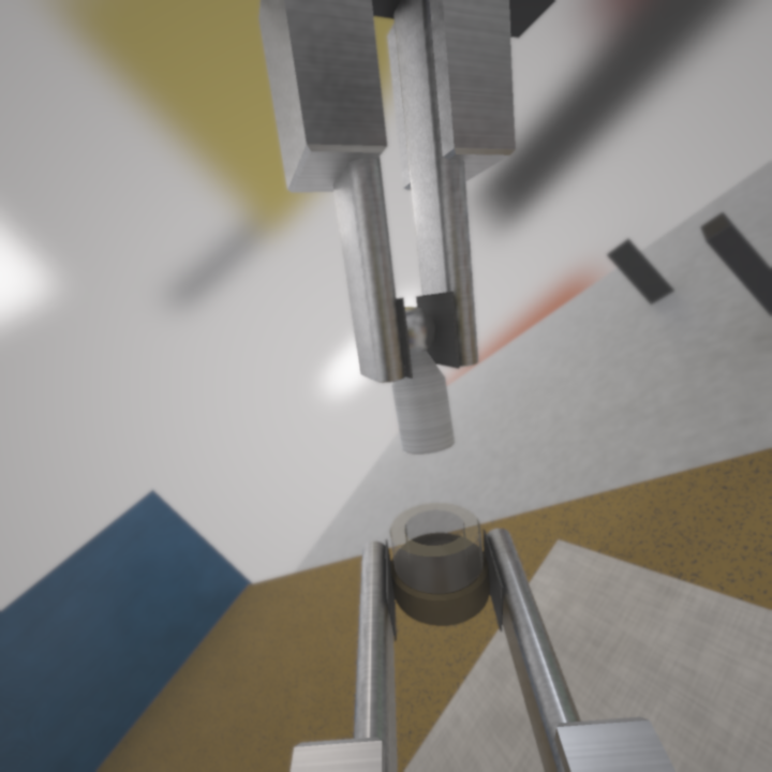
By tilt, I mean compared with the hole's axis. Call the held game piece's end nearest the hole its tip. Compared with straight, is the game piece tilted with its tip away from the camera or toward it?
It's tilted with its tip toward the camera.
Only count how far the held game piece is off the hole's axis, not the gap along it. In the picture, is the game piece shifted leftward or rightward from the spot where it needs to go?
It's shifted rightward.
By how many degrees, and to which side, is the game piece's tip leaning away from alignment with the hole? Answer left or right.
2.7 degrees, right
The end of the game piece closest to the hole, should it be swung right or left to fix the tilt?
It should be swung left.
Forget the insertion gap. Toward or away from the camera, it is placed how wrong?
Too much toward the camera
